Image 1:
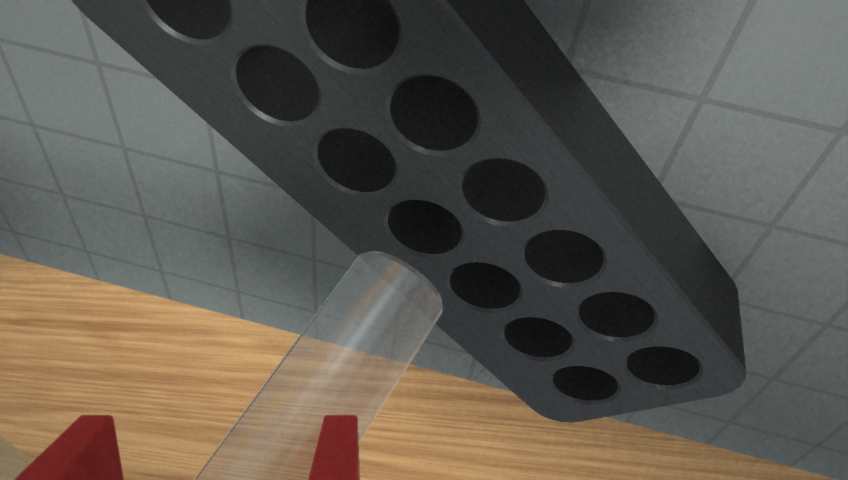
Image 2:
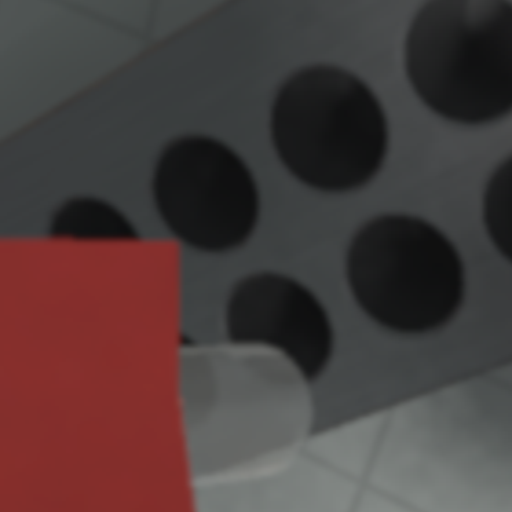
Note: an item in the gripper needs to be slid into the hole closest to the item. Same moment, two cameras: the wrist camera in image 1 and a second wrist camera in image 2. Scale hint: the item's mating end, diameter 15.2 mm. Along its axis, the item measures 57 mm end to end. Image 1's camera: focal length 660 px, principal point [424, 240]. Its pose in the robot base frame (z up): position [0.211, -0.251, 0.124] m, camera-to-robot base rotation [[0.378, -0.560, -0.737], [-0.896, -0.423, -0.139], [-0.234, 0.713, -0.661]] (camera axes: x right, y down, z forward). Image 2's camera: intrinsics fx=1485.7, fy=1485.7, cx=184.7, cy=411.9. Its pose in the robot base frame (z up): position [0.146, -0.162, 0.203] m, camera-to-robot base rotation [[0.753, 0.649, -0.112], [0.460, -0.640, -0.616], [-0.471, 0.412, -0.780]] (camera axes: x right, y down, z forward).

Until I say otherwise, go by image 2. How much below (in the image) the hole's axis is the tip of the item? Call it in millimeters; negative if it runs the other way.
3.7
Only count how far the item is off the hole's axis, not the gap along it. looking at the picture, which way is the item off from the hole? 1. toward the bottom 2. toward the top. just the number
1
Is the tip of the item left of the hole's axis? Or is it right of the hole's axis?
left
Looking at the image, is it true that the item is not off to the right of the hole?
Yes
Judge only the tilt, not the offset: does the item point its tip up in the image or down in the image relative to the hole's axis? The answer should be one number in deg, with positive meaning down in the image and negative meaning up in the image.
20
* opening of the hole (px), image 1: [432, 117]
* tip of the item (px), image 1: [402, 280]
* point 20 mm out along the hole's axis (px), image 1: [405, 188]
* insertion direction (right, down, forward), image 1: [0.23, -0.71, 0.66]
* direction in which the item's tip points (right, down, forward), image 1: [0.52, -0.75, 0.42]
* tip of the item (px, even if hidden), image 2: [260, 410]
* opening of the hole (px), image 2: [401, 277]
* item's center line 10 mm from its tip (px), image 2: [212, 414]
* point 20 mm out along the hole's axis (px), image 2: [343, 332]
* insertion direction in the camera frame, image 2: [0.47, -0.41, 0.78]
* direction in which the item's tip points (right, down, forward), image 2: [0.57, -0.05, 0.82]
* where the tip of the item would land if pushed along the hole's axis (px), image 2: [378, 297]
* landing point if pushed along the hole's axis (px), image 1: [453, 131]
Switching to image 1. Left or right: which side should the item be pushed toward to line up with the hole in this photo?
left
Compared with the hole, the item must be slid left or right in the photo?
Left
